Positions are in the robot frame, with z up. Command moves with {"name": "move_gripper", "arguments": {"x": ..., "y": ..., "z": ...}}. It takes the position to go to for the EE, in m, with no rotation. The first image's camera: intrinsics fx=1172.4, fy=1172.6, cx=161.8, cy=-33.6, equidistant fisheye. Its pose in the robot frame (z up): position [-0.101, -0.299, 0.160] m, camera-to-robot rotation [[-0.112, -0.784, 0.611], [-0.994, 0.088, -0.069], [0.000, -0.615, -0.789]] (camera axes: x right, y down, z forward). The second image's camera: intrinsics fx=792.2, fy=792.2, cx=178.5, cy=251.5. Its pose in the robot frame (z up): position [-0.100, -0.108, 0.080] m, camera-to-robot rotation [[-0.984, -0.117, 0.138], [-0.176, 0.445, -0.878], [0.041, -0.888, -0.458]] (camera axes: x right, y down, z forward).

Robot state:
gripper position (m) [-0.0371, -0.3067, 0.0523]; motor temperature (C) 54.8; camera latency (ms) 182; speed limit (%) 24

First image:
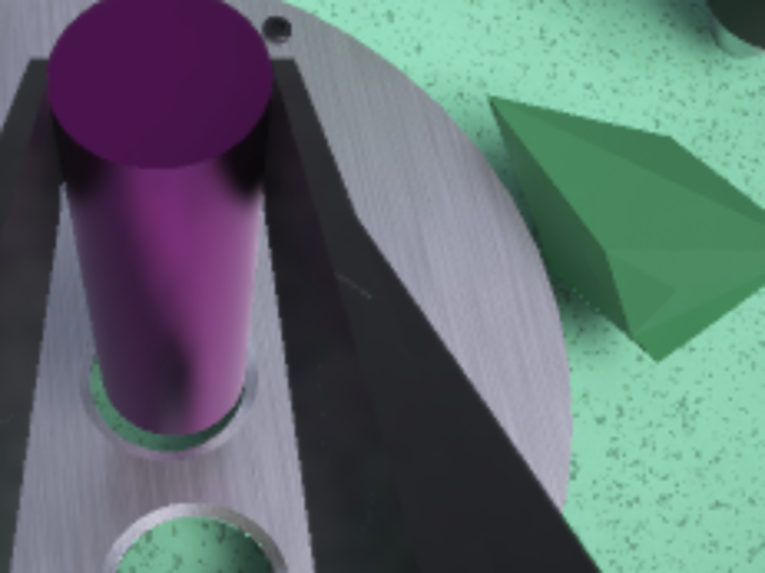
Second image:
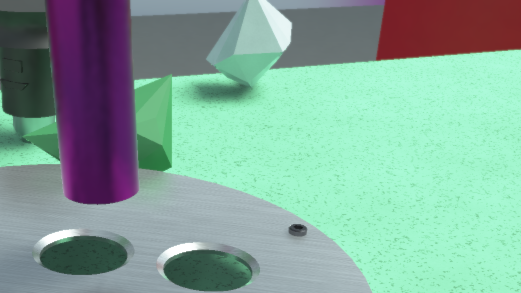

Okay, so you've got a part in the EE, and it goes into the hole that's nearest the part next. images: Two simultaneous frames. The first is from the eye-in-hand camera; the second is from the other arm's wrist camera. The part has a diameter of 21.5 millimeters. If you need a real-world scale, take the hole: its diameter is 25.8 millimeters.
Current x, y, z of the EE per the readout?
[-0.0371, -0.3067, 0.0523]
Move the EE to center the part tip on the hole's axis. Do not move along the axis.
{"name": "move_gripper", "arguments": {"x": -0.0317, "y": -0.3067, "z": 0.0523}}
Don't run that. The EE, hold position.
{"name": "move_gripper", "arguments": {"x": -0.0371, "y": -0.3067, "z": 0.0523}}
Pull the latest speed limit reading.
24%
